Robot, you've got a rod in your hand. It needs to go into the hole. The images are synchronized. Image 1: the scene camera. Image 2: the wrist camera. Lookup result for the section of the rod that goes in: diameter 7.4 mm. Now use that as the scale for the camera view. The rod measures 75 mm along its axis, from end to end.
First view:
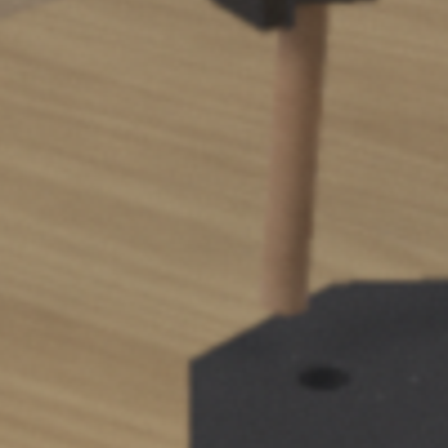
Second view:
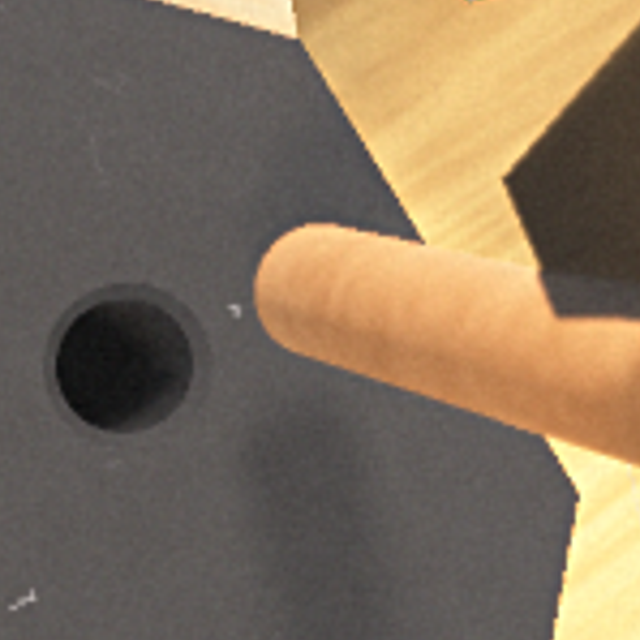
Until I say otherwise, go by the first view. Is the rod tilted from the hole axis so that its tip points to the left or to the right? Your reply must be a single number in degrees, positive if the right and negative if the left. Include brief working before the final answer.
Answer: Tip at (283, 304)
30 mm back along its center line: (296, 121)
If it were straight, that would be at (274, 128)
The difference has a component of 22.1 px to the right
At about 6.72 px/mm, that's 22.1 / 6.72 = 3.3 mm
Its tail end leans asin(3.3 / 30) = 6° that way, so its tip points to the left
Final answer: -6
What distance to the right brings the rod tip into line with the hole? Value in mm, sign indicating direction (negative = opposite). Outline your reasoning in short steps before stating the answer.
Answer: Tip at (283, 304), hole at (324, 374)
Gap along the axis ≈ 8.6 mm
Pushed straight in, it lands at (286, 352)
Its miss has a component of 37.8 px to the left
Scale that way ≈ 6.44 px/mm
Offset = 37.8 / 6.44 = 5.9 mm
Final answer: +5.9
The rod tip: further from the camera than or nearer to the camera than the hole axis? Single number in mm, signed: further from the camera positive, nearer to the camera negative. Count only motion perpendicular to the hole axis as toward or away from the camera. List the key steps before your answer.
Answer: The first view: tip at (283, 304), hole at (324, 374)
The second view: tip at (318, 290), hole at (129, 366)
Let g be the gap along the axis, d the offset away from the first view's camera, and s the offset to the right in the first view
s ≈ -5.9 mm
In the first view it looks 11.1 mm out along the axis: 0.86 g + 0.51 d = 11.1
In the second view it looks 10.0 mm out along the axis: 0.24 g + 0.95 d - 0.17 s = 10.0
Solving: g = 8.6 mm, d = 7.3 mm
Final answer: +7.3
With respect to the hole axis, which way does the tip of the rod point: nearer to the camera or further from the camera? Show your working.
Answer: If it were straight, the rod would be seen about 60° from end-on
It's seen about 66° from end-on
Its tail end leans 66 - 60 = 6° further from the camera, so its tip points nearer to the camera
Final answer: nearer
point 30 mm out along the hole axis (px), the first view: (317, 201)
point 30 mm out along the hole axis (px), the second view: (295, 370)
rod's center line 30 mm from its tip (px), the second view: (572, 358)
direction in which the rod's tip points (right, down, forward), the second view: [-0.57, -0.11, 0.81]
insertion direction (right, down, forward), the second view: [-0.53, 0.02, 0.85]
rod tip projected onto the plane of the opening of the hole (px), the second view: (271, 293)
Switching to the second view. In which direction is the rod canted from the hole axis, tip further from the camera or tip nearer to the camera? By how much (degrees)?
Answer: nearer, 3°
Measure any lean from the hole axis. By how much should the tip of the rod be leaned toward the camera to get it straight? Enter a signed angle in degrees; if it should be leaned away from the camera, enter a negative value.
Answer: -3°
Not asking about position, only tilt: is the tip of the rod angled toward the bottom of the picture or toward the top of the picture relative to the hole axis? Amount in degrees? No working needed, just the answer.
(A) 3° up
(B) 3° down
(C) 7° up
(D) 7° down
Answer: C
